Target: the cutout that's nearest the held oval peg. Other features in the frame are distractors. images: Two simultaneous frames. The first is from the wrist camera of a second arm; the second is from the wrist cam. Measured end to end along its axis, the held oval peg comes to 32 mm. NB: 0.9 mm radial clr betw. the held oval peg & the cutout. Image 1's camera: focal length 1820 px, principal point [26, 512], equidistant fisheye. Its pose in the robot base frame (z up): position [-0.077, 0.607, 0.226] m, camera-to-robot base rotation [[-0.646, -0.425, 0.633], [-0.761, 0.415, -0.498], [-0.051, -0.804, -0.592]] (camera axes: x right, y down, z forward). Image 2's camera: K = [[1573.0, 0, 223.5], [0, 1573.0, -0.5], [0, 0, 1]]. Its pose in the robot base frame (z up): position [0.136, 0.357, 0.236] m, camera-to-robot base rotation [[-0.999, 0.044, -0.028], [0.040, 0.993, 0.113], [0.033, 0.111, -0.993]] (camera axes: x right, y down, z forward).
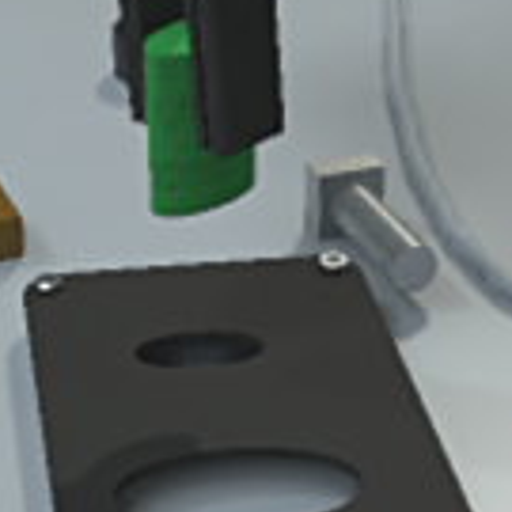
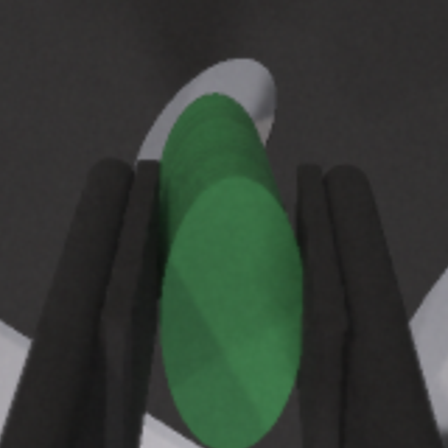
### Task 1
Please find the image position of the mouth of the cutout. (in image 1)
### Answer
[199, 349]
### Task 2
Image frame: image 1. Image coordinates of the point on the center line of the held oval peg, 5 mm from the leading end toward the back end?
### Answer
[203, 169]
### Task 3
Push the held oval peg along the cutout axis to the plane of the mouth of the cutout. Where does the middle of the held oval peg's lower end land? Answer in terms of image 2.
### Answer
[205, 140]
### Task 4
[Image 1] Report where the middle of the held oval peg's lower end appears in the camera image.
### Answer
[204, 193]
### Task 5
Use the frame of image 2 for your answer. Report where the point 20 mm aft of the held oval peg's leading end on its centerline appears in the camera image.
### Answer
[224, 269]
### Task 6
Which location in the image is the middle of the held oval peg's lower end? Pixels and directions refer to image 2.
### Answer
[212, 205]
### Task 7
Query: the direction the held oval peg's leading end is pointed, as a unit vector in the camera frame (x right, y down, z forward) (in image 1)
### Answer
[0.07, 0.77, 0.63]
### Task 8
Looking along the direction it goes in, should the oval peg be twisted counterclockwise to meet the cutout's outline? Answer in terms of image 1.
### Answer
No.
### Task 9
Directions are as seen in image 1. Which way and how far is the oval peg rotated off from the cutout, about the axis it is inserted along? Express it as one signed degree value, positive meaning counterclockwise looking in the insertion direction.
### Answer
+32.5°
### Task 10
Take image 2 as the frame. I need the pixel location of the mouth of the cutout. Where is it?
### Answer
[203, 148]
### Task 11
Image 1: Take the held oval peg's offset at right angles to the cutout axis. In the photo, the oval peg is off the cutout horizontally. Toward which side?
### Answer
The right side
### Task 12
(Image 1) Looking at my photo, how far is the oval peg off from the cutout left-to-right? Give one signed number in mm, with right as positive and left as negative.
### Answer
+0.9 mm
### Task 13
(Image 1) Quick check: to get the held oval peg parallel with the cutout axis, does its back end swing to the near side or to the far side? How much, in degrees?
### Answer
2.9° to the far side
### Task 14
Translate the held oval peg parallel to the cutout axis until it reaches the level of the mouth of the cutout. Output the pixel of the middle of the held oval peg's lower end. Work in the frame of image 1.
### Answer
[204, 348]
